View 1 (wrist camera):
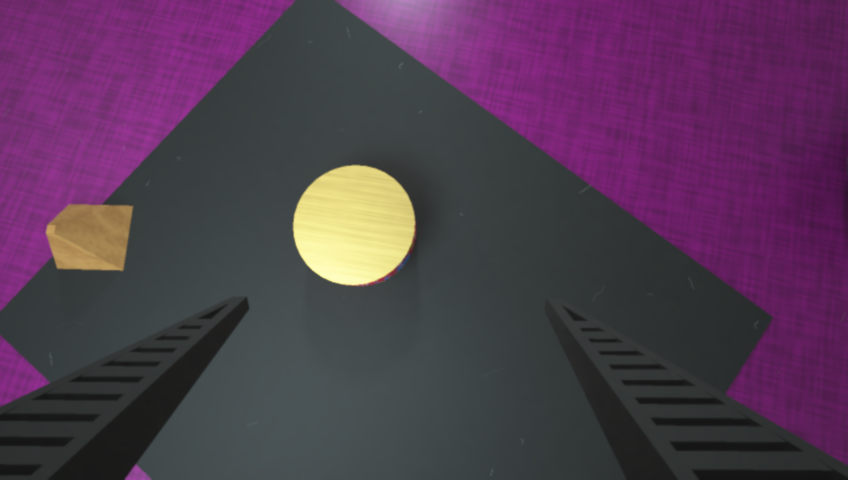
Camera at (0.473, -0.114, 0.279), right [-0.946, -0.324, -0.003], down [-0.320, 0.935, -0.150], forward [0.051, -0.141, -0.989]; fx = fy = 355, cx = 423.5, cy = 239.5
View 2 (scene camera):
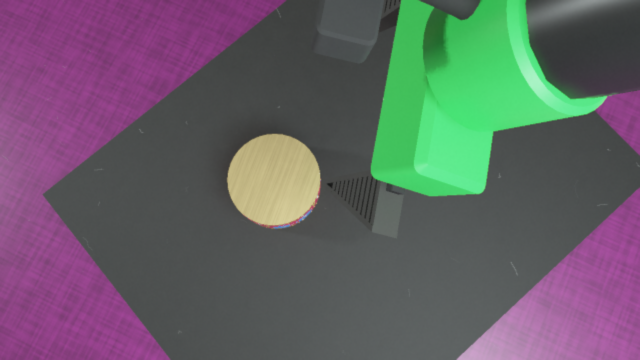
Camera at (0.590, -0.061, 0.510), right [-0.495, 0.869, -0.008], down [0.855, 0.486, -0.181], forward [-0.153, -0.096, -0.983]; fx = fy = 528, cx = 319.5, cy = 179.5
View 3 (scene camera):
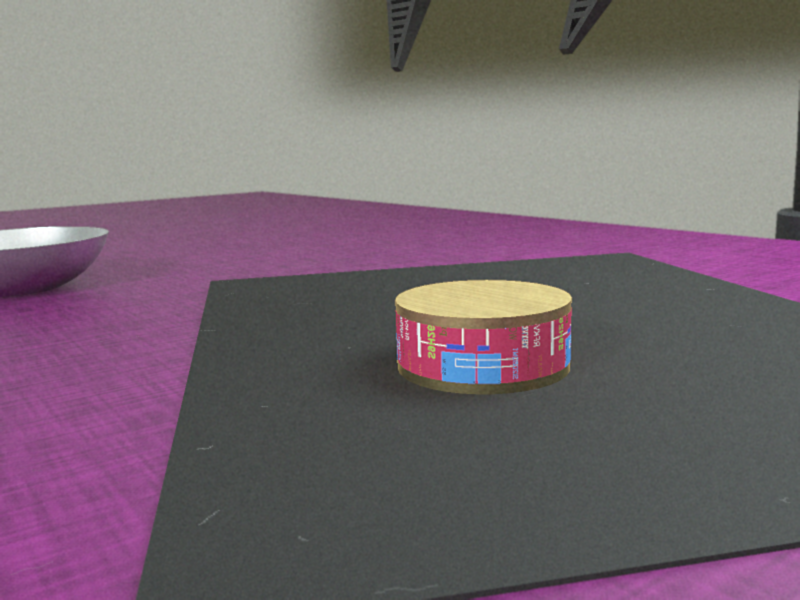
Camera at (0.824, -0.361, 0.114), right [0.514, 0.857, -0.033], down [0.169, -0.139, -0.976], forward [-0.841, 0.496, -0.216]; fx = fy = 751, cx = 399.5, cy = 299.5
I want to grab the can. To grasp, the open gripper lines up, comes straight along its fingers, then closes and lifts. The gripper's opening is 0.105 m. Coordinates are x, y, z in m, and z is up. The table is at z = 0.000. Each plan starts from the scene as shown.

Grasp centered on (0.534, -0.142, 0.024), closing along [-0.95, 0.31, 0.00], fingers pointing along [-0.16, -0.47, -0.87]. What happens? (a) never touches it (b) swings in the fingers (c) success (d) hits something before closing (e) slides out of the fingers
c

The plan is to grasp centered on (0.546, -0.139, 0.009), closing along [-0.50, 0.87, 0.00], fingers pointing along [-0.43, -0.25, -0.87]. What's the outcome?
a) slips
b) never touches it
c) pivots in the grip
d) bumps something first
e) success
e

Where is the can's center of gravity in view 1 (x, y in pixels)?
(358, 228)

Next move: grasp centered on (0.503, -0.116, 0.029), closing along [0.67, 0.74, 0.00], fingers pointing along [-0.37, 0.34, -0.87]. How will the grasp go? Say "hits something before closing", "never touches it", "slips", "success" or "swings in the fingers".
slips

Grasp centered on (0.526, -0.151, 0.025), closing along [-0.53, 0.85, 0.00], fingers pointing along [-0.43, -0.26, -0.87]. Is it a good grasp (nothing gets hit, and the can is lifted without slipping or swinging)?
Yes.

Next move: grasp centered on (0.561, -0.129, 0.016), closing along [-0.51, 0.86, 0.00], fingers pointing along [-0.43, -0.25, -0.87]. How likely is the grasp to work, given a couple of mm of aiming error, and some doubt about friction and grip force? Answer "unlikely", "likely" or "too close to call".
unlikely

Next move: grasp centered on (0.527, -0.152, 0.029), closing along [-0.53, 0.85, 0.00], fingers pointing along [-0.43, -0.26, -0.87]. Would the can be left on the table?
No.

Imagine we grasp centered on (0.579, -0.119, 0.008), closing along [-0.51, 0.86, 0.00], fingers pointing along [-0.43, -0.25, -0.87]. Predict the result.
The fingers miss it, and close on air.

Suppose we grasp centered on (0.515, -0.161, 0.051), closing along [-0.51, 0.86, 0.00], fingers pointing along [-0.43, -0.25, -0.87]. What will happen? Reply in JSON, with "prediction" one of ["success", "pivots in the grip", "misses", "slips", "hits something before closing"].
{"prediction": "misses"}

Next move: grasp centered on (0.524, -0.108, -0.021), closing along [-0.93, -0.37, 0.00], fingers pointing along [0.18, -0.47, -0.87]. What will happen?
A finger hits the table on the way in.

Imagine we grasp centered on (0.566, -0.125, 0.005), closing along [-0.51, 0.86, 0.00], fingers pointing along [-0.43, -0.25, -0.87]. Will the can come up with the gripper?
No.

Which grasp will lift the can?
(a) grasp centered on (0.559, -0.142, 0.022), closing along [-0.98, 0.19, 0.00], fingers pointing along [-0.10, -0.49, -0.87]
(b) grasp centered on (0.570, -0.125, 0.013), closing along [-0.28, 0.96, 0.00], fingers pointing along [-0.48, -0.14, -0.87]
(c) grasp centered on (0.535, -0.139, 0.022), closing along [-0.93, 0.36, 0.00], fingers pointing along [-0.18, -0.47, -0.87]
(c)

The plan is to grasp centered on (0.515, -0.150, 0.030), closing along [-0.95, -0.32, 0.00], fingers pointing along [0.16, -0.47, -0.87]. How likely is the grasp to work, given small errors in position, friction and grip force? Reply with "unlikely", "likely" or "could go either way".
unlikely
